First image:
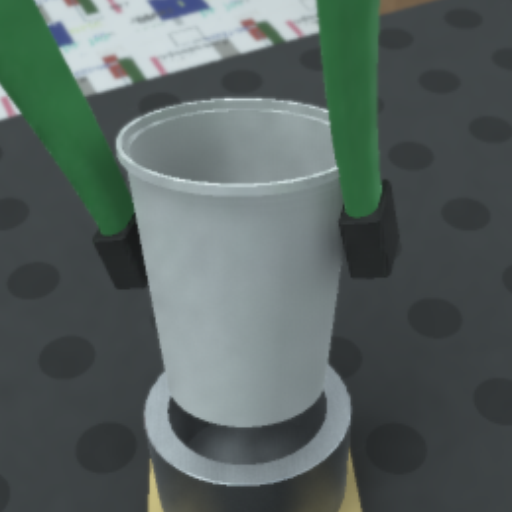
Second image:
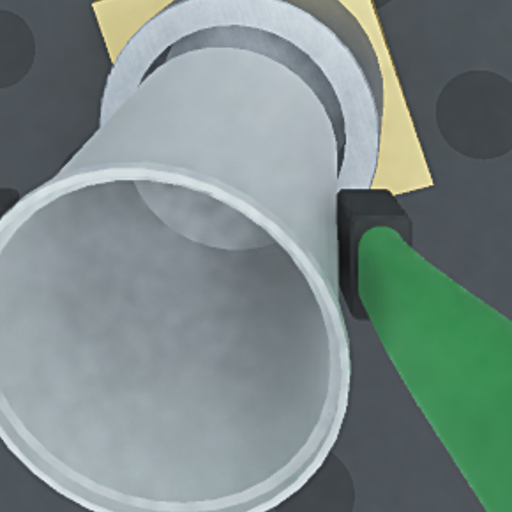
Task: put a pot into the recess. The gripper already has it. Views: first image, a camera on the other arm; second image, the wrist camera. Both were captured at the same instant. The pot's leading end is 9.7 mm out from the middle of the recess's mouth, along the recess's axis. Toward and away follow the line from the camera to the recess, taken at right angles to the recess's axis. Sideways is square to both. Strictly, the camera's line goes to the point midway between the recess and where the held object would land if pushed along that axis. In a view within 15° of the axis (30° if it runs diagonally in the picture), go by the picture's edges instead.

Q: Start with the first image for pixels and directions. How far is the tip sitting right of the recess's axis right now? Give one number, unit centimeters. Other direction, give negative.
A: 0.02
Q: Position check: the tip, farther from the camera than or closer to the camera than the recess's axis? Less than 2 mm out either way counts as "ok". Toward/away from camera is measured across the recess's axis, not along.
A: ok
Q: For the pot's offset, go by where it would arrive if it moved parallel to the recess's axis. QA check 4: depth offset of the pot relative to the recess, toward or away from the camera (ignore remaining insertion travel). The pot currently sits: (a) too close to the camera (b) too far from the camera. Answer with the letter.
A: b
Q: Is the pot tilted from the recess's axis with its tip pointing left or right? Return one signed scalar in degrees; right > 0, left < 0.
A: -2
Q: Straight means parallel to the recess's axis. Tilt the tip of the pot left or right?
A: Right
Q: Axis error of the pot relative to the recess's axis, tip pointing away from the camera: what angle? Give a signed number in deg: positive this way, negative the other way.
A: -6
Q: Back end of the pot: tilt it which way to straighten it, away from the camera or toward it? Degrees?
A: Toward the camera, 6°
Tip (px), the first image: (246, 376)
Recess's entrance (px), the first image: (247, 404)
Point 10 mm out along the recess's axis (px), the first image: (245, 377)
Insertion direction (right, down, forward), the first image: [0.02, 0.71, 0.71]
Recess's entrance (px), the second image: (235, 132)
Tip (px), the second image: (227, 151)
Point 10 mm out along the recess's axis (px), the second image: (227, 148)
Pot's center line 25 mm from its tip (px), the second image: (202, 215)
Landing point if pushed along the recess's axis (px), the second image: (235, 135)
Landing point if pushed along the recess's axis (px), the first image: (248, 403)
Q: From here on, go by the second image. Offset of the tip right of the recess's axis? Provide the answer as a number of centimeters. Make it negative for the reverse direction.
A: 0.03
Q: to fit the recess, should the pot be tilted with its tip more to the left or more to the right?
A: right
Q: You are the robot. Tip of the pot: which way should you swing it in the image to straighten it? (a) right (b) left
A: a
